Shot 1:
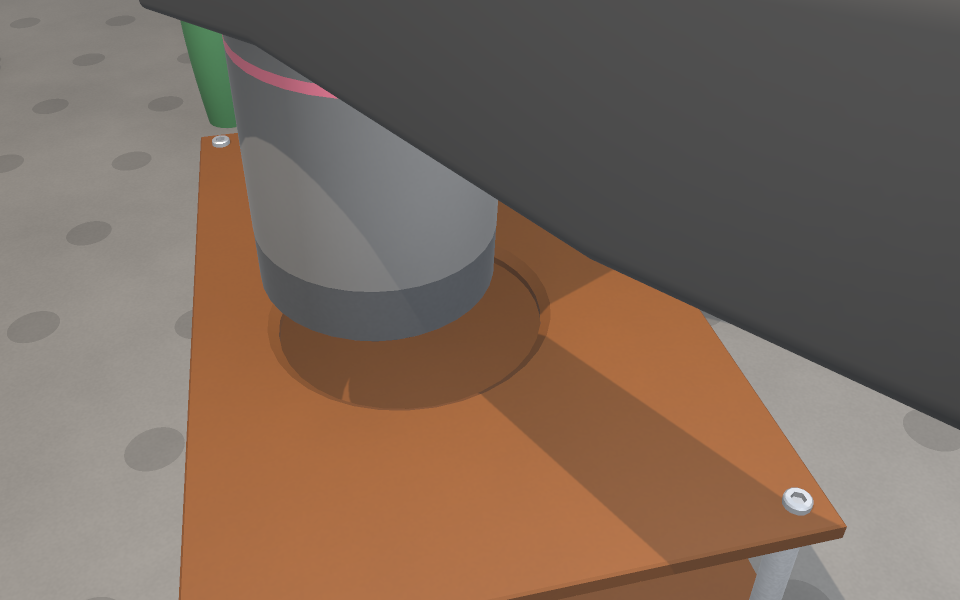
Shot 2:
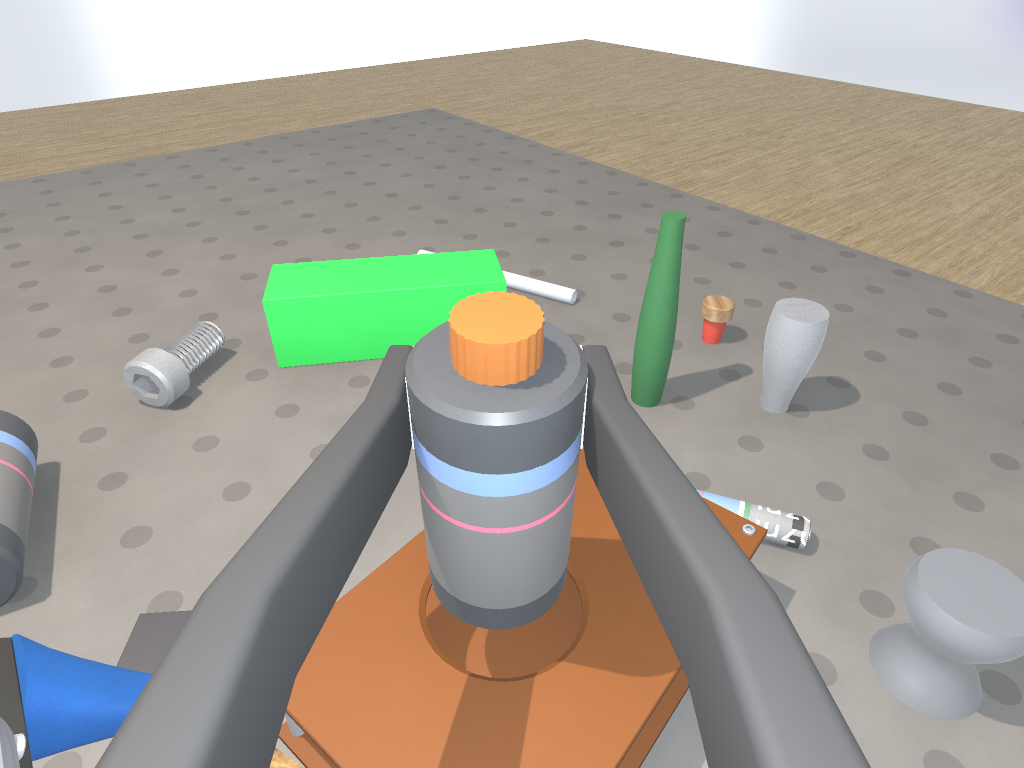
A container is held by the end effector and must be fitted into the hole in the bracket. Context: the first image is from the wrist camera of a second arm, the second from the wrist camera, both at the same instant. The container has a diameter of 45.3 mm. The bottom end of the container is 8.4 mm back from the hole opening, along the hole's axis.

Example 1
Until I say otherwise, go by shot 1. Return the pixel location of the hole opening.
[410, 309]
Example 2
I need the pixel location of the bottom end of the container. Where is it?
[378, 269]
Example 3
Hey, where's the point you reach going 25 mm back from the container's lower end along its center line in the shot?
[373, 160]
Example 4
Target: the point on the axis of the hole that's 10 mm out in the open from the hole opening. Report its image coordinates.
[406, 269]
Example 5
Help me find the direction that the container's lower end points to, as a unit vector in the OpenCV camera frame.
[-0.04, 0.76, 0.65]
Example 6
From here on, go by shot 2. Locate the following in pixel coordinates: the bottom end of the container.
[498, 569]
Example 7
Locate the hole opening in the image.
[503, 600]
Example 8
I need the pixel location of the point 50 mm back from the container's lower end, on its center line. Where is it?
[497, 466]
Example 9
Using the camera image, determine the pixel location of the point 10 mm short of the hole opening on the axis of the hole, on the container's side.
[503, 581]
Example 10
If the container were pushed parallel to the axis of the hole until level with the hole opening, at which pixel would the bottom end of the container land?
[498, 585]
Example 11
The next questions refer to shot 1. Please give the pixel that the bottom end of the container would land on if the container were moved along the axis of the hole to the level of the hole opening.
[382, 302]
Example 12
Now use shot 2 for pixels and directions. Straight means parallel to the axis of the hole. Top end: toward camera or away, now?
toward
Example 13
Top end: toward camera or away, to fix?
away
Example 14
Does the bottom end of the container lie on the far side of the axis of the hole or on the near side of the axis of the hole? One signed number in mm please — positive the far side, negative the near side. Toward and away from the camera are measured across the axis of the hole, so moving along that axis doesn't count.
+5.9
